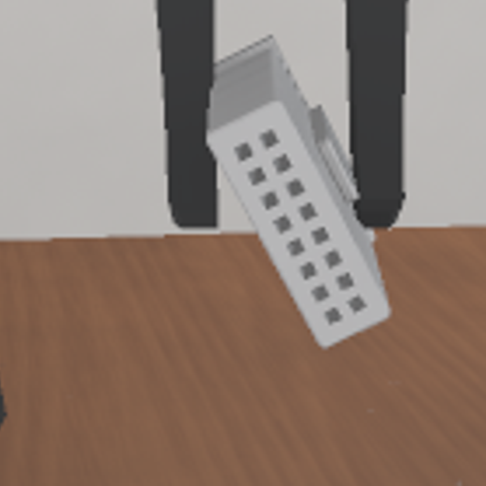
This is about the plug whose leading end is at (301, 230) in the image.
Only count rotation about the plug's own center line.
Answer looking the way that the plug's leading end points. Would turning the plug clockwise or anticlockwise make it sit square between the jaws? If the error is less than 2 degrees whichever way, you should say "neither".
Anticlockwise
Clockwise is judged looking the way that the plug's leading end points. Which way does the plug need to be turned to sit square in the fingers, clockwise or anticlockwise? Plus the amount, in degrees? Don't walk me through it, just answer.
27 degrees anticlockwise
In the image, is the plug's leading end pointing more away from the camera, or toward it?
Toward
